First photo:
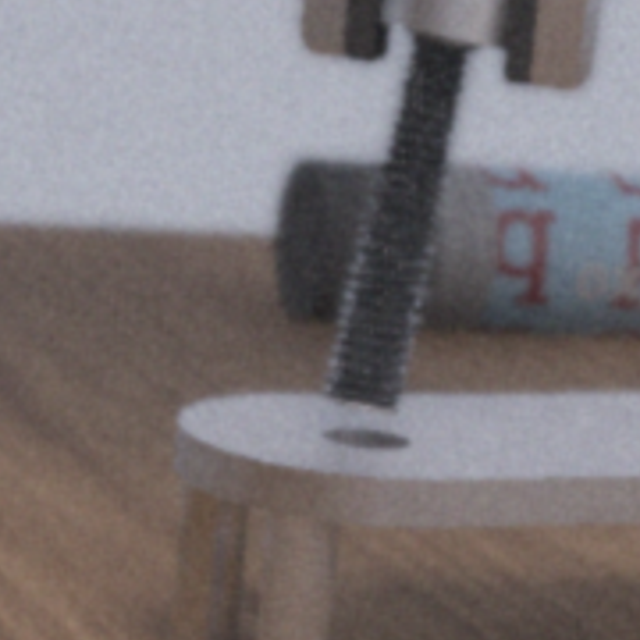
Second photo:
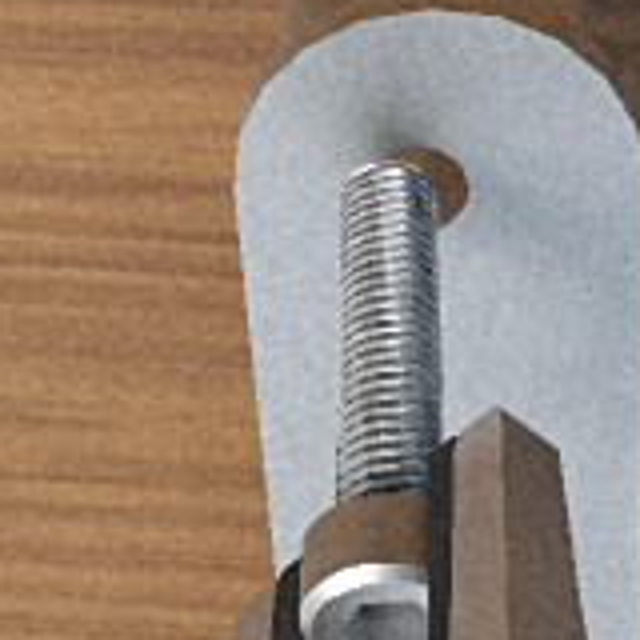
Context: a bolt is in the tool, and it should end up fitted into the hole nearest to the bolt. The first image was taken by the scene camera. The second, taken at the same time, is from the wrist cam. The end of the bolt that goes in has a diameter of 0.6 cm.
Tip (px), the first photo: (360, 406)
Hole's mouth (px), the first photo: (367, 438)
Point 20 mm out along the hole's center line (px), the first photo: (394, 160)
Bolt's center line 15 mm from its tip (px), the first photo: (407, 198)
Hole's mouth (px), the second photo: (417, 189)
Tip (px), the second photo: (388, 193)
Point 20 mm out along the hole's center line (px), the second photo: (410, 400)
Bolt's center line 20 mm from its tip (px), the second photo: (390, 451)
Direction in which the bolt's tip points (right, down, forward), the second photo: [0.02, -0.63, 0.78]
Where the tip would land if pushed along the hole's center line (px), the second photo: (389, 168)
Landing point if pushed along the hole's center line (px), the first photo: (356, 444)

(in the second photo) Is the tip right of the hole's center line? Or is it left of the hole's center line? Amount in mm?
Left, 2 mm

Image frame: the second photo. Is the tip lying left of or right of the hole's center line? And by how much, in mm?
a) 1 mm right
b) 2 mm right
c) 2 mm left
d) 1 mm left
c

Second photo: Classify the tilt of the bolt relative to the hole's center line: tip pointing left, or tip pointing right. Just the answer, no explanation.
Left

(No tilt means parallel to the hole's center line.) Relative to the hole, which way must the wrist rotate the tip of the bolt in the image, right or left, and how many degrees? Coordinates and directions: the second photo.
Right, 2 degrees

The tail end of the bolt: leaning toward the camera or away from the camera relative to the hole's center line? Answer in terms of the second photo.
Away

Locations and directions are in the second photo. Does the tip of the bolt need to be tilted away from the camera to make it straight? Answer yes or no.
yes

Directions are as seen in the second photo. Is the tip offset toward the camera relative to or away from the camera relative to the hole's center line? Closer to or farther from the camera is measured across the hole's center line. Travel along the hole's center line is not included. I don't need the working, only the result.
Toward
